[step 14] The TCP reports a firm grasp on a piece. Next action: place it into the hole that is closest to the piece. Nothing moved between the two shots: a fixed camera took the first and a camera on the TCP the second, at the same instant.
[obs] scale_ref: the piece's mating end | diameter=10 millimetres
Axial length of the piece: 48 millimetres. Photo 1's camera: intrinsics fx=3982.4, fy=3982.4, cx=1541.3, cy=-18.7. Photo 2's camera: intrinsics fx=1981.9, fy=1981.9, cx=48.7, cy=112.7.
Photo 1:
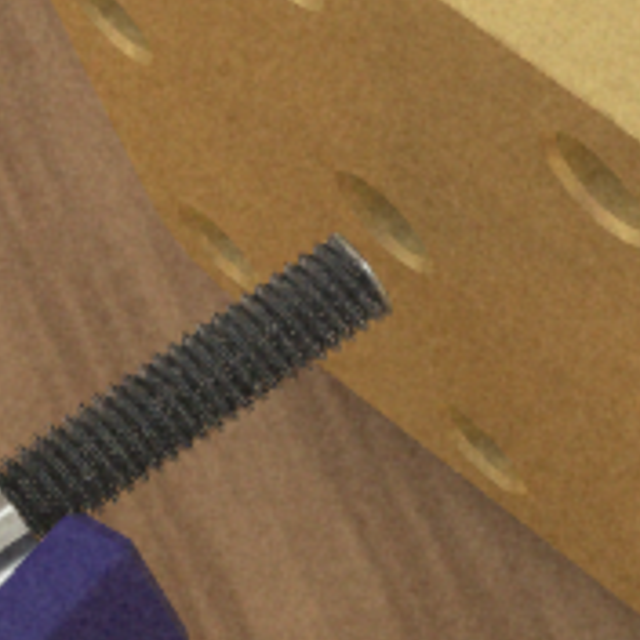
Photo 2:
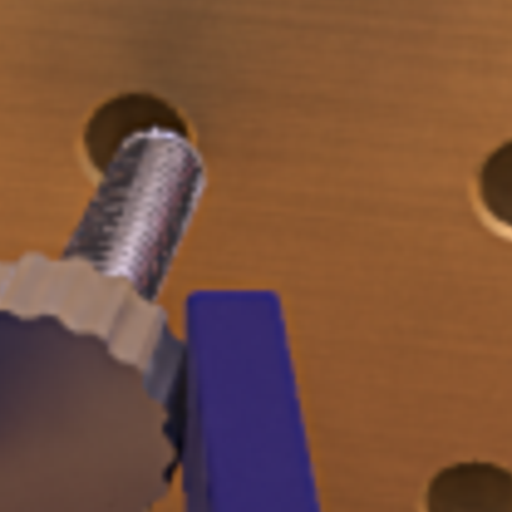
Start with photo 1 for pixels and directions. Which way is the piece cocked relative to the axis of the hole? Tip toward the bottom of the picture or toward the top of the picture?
Down
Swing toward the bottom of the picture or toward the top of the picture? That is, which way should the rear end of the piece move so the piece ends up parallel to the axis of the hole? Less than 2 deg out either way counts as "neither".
Down
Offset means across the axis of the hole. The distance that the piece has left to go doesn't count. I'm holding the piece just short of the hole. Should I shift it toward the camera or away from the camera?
I should shift it away from the camera.
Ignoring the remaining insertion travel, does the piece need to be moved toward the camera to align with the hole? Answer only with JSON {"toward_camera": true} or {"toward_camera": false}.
{"toward_camera": false}
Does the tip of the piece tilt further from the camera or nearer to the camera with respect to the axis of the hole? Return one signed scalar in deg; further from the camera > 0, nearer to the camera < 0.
-5
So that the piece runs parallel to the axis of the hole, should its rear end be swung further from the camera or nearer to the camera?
Nearer
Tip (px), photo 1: (364, 271)
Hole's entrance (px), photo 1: (384, 222)
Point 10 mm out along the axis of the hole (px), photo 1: (304, 290)
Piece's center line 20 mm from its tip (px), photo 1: (182, 396)
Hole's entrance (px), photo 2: (136, 146)
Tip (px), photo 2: (160, 171)
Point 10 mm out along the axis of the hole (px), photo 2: (126, 192)
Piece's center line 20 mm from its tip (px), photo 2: (113, 267)
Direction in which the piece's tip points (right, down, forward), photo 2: [0.27, -0.43, 0.86]
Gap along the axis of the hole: 5 mm
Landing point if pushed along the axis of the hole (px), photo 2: (164, 148)
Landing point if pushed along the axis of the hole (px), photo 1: (404, 237)
